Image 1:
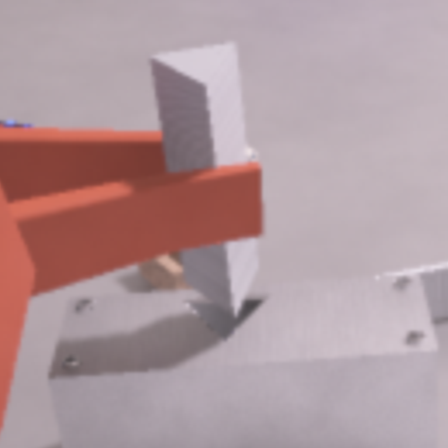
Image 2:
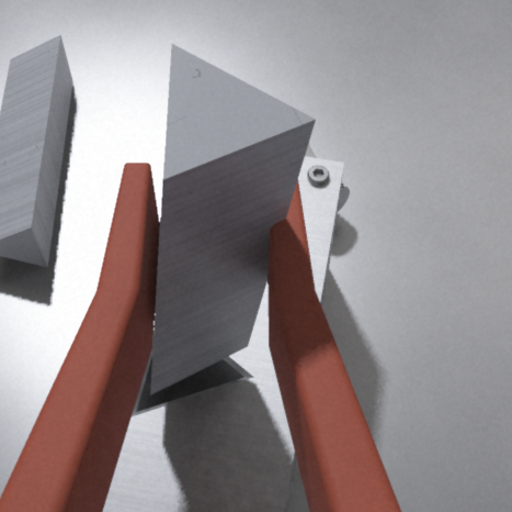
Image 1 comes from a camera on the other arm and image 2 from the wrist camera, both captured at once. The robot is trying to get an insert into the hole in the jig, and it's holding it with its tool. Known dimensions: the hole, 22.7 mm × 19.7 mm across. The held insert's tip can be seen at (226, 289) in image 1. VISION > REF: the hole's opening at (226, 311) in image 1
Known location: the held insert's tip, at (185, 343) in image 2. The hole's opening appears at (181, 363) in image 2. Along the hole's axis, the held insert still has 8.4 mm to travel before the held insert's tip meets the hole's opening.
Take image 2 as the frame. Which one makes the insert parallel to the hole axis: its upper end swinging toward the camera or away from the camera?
away

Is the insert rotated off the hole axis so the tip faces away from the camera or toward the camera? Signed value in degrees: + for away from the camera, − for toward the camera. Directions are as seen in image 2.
+3.2

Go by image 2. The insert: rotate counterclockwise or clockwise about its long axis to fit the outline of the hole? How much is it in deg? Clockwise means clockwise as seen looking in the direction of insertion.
clockwise, 11.5°

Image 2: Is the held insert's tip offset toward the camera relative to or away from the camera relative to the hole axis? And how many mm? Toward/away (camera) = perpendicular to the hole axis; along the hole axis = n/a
0 mm

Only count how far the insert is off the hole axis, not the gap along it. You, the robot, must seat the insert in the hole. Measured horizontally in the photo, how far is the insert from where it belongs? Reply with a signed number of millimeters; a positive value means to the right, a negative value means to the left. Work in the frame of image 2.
+1 mm

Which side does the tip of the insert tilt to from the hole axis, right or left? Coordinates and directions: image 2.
left
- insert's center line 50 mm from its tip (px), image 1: (207, 139)
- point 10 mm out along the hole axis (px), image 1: (222, 282)
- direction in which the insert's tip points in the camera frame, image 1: [0.02, 0.79, 0.62]
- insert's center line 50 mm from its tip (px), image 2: (204, 208)
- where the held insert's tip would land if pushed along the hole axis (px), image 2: (188, 361)
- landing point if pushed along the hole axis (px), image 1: (228, 313)

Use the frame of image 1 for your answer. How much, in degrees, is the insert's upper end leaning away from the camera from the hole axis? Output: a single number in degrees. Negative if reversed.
-7.4
